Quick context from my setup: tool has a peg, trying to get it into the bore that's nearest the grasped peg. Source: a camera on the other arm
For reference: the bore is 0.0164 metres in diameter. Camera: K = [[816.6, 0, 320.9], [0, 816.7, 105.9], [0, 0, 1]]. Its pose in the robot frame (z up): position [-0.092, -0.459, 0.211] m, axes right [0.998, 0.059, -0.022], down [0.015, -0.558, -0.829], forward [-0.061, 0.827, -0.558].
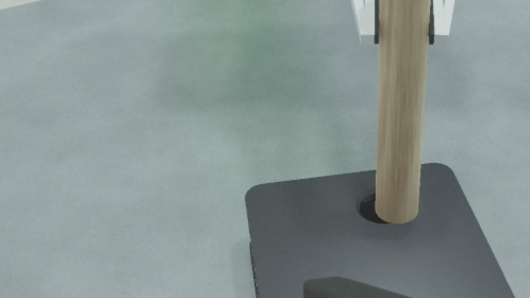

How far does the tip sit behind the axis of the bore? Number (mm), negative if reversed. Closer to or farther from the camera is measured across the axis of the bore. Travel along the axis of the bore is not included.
-10.1

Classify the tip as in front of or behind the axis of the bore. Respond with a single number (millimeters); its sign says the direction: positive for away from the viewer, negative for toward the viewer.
-10.1

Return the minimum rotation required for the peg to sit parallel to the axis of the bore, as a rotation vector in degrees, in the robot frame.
[0, 0, 0]

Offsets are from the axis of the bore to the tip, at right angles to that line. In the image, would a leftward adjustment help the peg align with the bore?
Yes

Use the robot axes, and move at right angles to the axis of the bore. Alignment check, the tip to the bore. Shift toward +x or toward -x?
-x

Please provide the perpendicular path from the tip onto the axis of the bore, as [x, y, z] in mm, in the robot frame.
[-4.2, 10.2, 0.0]

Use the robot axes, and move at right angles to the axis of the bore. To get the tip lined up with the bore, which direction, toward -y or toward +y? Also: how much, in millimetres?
+y, 10.2 mm
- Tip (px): (396, 209)
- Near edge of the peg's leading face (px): (396, 223)
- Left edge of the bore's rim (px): (359, 203)
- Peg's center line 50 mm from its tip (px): (401, 79)
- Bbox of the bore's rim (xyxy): [359, 189, 407, 220]
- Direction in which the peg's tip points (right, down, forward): [0.02, 0.83, 0.56]

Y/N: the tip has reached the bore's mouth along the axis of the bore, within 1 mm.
No
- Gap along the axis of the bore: 7.1 mm
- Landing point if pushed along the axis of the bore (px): (396, 225)
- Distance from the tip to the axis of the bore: 11.0 mm
